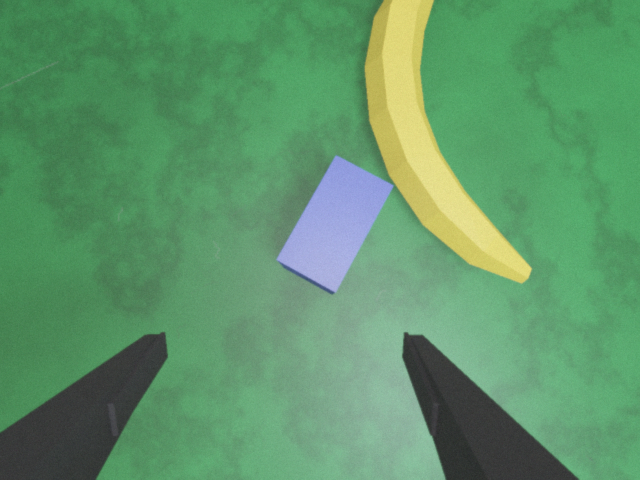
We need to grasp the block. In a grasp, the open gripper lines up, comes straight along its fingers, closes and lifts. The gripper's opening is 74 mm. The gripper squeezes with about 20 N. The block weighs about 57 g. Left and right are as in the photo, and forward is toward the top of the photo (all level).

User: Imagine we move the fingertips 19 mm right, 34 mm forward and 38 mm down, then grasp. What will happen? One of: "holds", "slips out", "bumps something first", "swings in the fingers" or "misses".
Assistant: misses

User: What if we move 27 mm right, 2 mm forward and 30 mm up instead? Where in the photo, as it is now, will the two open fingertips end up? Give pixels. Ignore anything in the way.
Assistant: (234, 348) and (536, 348)
